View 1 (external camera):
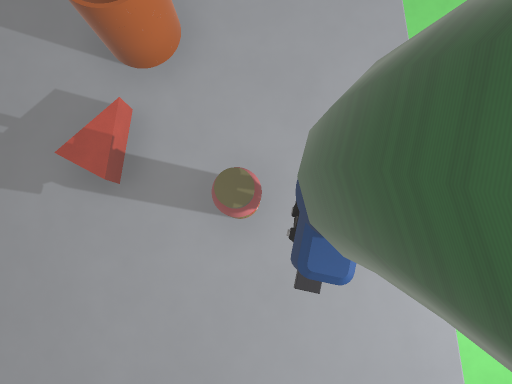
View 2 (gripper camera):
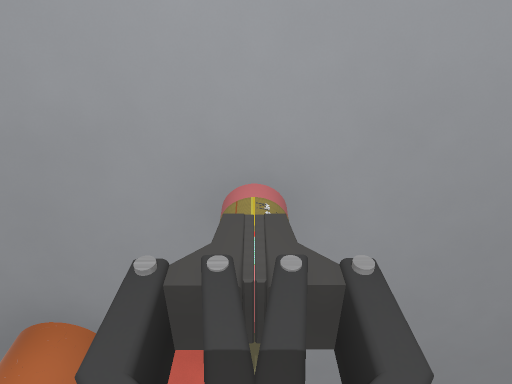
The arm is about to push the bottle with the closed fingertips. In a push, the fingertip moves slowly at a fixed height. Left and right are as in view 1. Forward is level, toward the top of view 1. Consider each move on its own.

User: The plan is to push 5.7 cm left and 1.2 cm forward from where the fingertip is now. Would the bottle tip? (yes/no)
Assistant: yes

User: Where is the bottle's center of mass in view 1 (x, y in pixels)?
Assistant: [238, 195]

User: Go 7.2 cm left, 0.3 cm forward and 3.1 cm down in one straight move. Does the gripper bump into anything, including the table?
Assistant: Yes
